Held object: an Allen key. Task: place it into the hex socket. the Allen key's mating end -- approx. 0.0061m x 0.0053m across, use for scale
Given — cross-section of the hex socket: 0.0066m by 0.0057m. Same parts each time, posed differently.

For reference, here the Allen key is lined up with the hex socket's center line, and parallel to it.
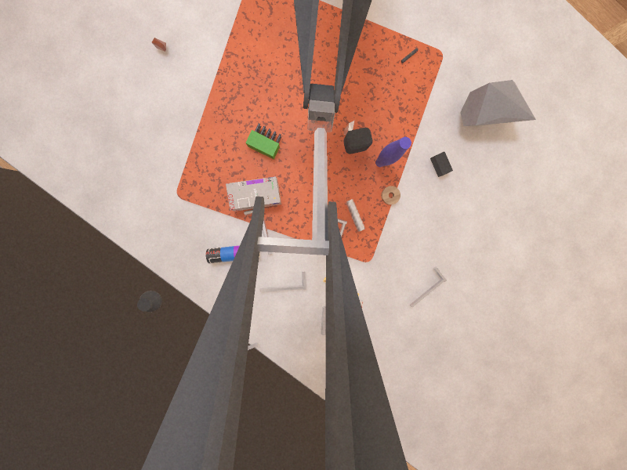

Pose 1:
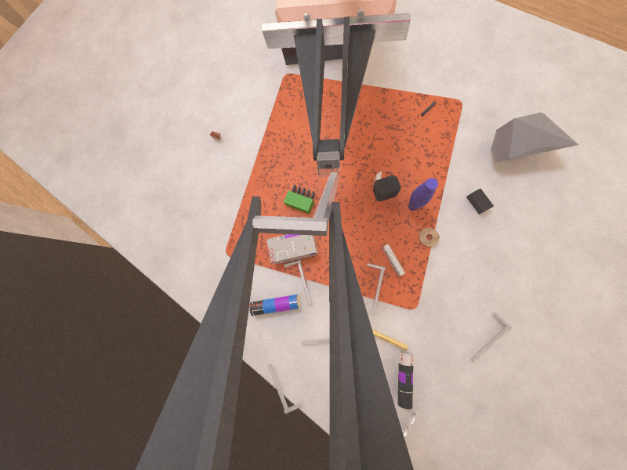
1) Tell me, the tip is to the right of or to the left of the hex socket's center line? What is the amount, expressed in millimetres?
Right, 3.6 mm

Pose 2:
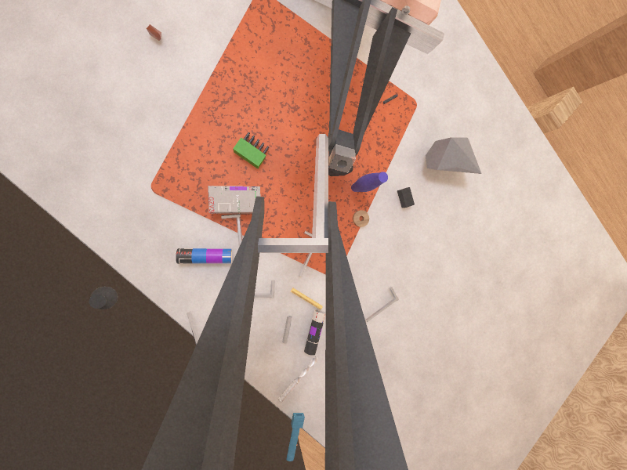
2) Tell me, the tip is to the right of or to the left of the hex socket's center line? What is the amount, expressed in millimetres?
Left, 10.4 mm

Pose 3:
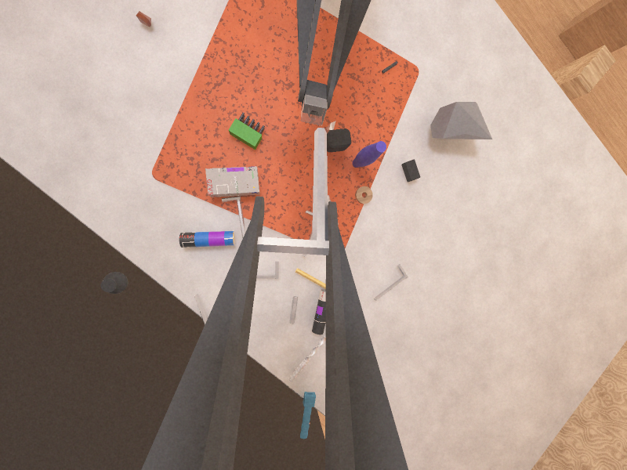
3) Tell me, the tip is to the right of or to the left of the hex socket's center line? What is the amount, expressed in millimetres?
Right, 3.9 mm

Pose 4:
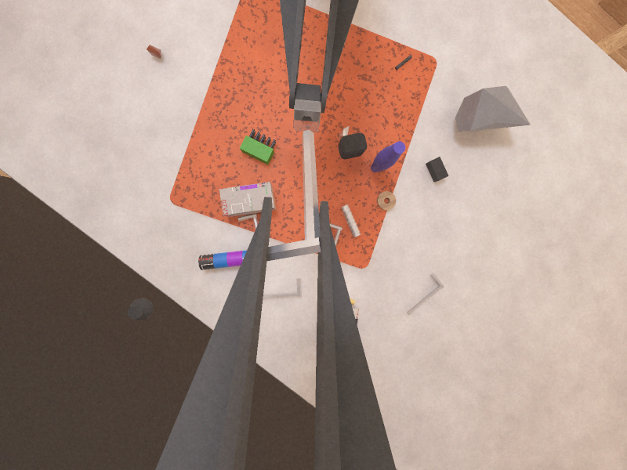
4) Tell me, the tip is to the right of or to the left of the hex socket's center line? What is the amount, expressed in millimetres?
Right, 0.8 mm

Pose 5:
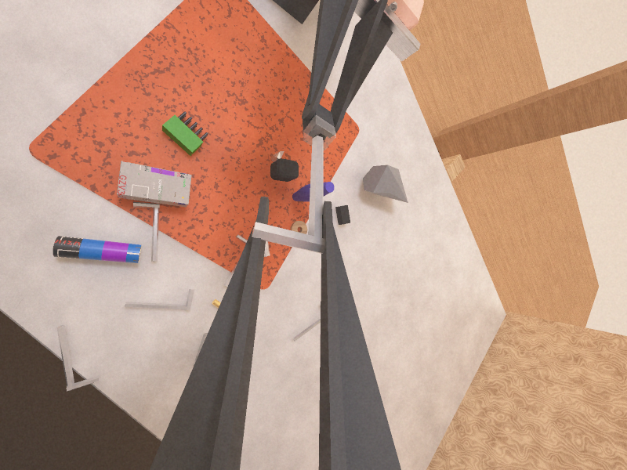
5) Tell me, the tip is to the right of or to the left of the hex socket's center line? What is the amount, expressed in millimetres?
Left, 1.1 mm
